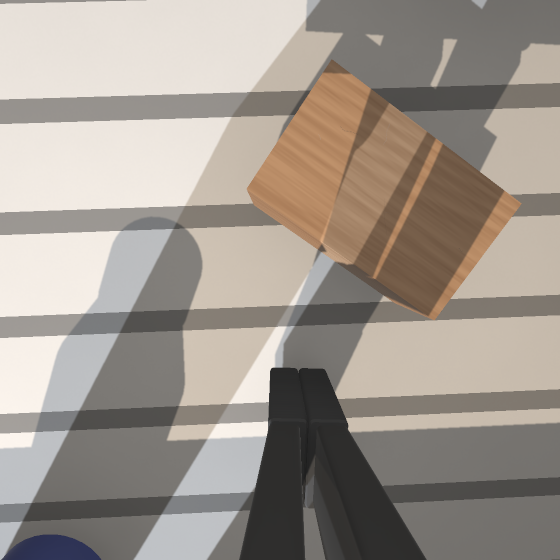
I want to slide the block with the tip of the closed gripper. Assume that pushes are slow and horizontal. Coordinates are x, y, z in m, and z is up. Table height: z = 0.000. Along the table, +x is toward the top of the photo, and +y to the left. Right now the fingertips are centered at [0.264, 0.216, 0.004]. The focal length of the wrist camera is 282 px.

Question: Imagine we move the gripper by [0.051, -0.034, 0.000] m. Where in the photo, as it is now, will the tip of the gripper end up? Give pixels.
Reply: [395, 260]

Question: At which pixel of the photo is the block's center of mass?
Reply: [369, 204]

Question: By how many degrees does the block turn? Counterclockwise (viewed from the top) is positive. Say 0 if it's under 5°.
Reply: 32
